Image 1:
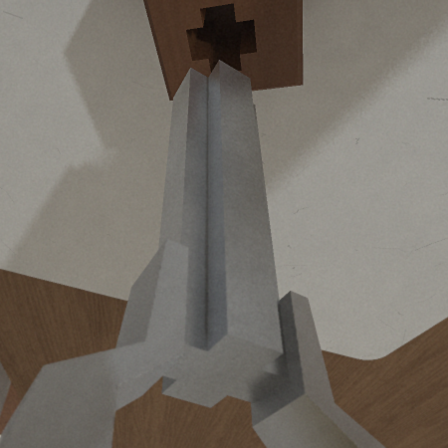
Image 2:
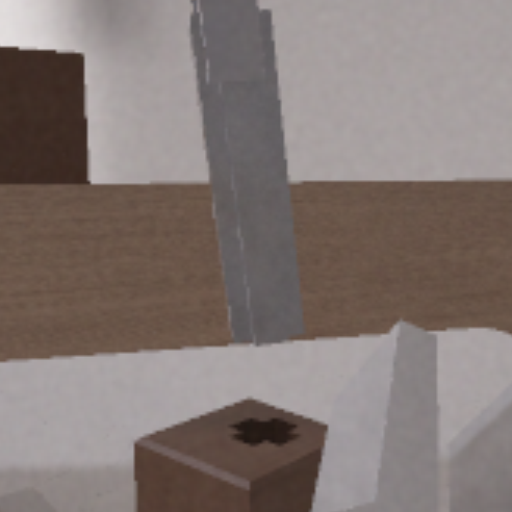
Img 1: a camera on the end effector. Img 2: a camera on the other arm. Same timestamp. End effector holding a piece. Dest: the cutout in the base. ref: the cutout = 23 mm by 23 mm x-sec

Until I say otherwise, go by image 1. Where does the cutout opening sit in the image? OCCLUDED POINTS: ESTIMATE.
(221, 41)
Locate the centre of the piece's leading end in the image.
(214, 101)
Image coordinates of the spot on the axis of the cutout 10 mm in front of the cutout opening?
(219, 57)
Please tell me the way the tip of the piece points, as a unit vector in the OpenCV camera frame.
[0.02, -0.76, 0.65]
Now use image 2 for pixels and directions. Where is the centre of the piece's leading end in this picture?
(267, 334)
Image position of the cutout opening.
(264, 431)
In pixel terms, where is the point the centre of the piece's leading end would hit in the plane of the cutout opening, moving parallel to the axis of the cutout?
(265, 431)
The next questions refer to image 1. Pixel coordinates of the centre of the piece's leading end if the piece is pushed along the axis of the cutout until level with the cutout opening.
(221, 41)
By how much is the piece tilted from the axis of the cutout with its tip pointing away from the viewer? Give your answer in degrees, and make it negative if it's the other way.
7
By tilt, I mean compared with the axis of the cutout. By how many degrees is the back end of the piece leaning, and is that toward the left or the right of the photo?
4°, toward the right.
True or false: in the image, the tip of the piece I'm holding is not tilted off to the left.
False
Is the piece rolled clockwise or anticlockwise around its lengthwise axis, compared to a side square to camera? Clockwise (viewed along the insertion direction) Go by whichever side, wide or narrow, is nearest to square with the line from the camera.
Clockwise
